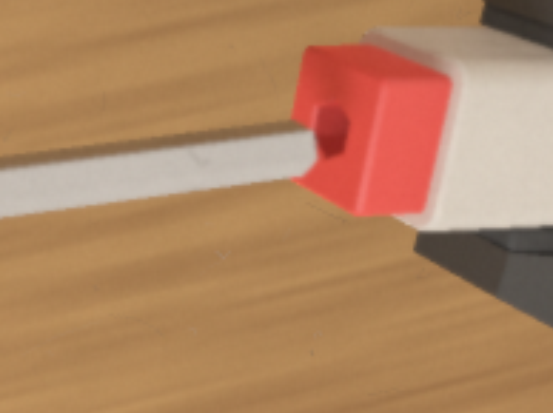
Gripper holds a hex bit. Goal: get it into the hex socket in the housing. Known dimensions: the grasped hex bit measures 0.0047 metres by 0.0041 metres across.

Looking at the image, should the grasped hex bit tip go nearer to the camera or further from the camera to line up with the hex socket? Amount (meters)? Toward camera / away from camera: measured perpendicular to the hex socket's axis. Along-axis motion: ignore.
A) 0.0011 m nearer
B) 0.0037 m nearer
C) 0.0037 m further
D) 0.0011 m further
C
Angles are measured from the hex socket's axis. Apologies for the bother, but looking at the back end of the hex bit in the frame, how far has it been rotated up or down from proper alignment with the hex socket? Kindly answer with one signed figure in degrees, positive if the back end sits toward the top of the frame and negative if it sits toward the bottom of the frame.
-5°
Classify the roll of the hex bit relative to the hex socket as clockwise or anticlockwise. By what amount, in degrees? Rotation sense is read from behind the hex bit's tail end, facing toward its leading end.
24° anticlockwise
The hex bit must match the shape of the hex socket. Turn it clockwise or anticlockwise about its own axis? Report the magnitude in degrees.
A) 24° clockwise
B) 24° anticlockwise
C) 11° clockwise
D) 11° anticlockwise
A
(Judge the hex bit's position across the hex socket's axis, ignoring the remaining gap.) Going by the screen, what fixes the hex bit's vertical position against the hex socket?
Bring it higher
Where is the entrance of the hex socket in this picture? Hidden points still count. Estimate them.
[329, 129]
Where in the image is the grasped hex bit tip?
[301, 147]
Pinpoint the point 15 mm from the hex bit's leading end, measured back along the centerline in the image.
[147, 167]
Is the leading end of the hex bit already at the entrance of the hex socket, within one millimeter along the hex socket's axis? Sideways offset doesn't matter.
No
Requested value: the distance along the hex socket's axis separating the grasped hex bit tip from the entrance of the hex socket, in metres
0.0054
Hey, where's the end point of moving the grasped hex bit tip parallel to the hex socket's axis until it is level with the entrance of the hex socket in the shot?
[357, 145]
